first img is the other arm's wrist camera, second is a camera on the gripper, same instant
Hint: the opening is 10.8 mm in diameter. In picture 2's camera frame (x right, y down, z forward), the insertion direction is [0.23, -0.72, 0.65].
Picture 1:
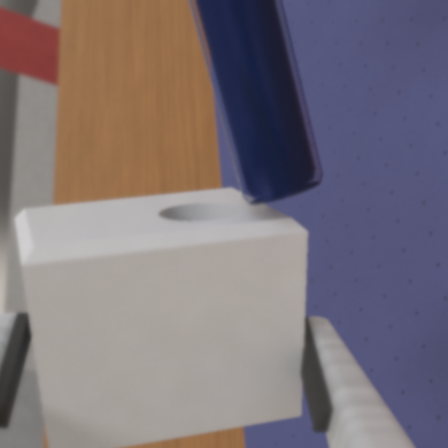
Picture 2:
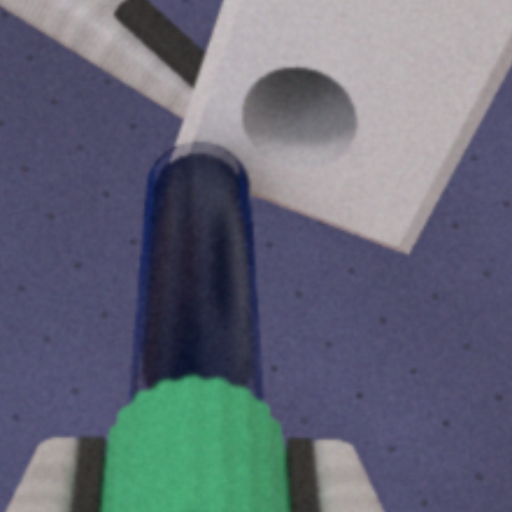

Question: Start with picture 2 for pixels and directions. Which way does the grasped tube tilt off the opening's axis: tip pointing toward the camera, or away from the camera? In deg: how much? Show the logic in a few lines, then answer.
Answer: If it were straight, the grasped tube would be seen about 37° from end-on
It's seen about 25° from end-on
Its tail end leans 37 - 25 = 12° toward the camera, so its tip points away from the camera
So: Away, 12 degrees

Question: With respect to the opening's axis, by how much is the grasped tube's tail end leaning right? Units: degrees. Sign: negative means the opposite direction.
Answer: 9

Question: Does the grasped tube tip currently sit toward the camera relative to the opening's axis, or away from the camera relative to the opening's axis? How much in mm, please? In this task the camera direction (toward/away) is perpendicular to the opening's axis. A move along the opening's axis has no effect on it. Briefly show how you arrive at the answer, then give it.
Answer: Picture 2: tip at (198, 187), opening at (299, 120)
Picture 1: tip at (284, 193), opening at (198, 211)
Let g be the gap along the axis, d the offset away from picture 2's camera, and s the offset to the right in picture 2
s ≈ -6.9 mm
In picture 2 it looks 8.7 mm out along the axis: 0.55 g + 0.84 d + 0.04 s = 8.7
In picture 1 it looks 1.8 mm out along the axis: 0.98 g + 0.07 d + 0.21 s = 1.8
Solving: g = 2.7 mm, d = 8.9 mm
So: Away, 8.9 mm
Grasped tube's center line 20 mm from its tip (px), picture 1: (241, 24)
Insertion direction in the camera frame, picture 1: [0.05, 0.91, 0.40]
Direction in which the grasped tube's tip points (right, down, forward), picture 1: [0.30, 0.91, 0.29]
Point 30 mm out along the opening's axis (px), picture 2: (233, 329)
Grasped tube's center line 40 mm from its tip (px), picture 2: (196, 430)
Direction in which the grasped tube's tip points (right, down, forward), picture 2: [0.01, -0.62, 0.79]
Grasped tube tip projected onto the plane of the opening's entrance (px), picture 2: (204, 171)
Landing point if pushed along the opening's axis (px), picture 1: (283, 214)

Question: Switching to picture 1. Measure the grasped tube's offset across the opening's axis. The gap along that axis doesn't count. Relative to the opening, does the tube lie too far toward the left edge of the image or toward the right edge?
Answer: It lies too far toward the right edge.

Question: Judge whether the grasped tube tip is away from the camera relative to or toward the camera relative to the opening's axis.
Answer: Toward

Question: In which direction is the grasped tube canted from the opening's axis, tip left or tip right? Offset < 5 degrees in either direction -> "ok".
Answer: Right

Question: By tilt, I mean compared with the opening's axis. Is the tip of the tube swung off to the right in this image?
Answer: Yes.
